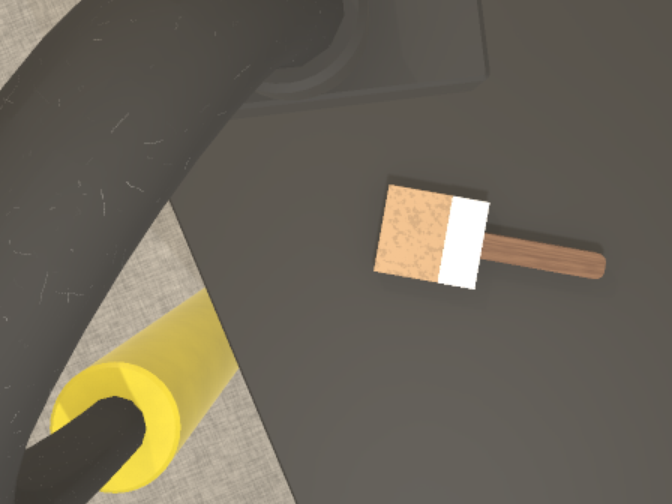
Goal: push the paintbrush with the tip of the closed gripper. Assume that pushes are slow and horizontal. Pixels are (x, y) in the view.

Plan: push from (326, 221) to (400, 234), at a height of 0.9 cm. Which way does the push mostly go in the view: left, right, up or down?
right

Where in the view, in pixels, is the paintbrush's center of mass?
(467, 242)

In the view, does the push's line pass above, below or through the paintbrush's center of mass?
Through it

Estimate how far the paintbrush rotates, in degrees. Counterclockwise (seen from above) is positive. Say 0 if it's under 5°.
0
